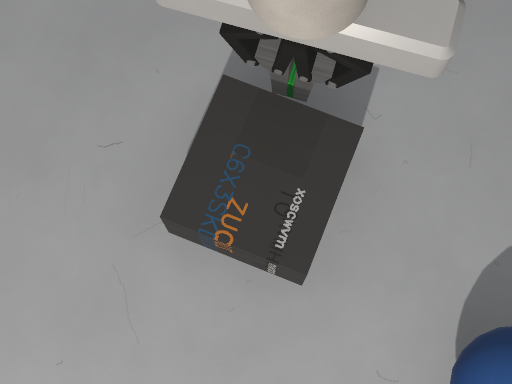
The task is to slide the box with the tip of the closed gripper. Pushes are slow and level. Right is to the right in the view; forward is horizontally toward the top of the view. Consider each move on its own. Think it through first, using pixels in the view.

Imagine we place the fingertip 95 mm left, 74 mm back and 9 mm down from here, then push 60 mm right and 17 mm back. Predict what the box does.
Center of mass: (263, 181)
Path: (123, 209) to (232, 239)
Looking along the push, its line passes 32 mm right of the center of mass.
Pushing on the right turns it counterclockwise.
Answer: It slides, and turns counterclockwise by about 40° (seen from above).

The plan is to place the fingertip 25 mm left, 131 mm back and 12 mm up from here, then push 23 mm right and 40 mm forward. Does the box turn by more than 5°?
Center of mass: (263, 181)
Path: (249, 310) to (292, 233)
Looking along the push, its line passes 28 mm right of the center of mass.
Pushing on the right turns it counterclockwise.
Answer: Yes

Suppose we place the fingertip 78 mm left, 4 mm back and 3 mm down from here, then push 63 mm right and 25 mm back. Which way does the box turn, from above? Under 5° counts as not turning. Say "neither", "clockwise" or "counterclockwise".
Center of mass: (263, 181)
Path: (157, 88) to (267, 129)
Looking along the push, its line passes 31 mm left of the center of mass.
Pushing on the left turns it clockwise.
Answer: clockwise
